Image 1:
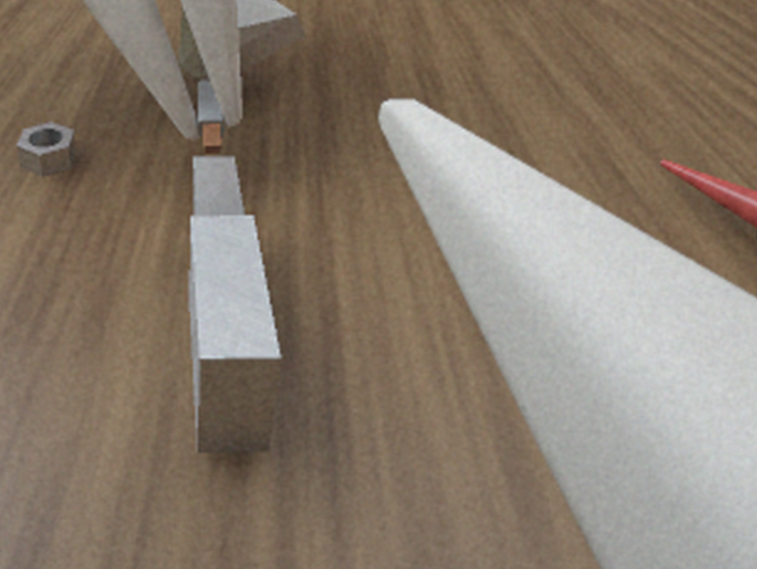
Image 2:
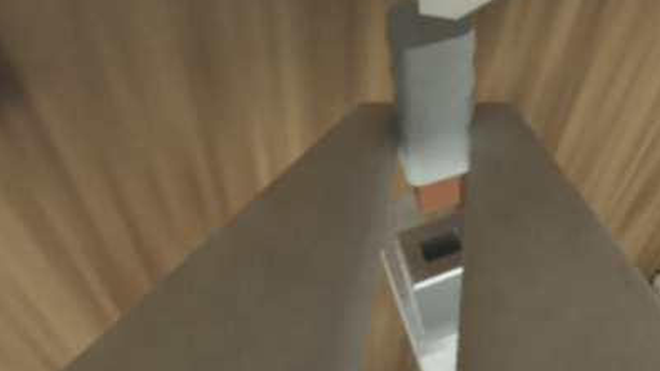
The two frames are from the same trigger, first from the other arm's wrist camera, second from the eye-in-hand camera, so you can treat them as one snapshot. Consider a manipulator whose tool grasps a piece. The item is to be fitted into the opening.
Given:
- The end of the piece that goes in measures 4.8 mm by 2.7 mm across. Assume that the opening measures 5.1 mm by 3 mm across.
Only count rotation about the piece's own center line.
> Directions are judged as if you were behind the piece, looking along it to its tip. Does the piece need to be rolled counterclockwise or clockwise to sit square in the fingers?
clockwise

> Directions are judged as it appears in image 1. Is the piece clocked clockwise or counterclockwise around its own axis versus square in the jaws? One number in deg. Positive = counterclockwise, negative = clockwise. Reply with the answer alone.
-20.1

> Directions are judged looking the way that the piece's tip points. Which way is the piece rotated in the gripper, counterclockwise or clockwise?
counterclockwise
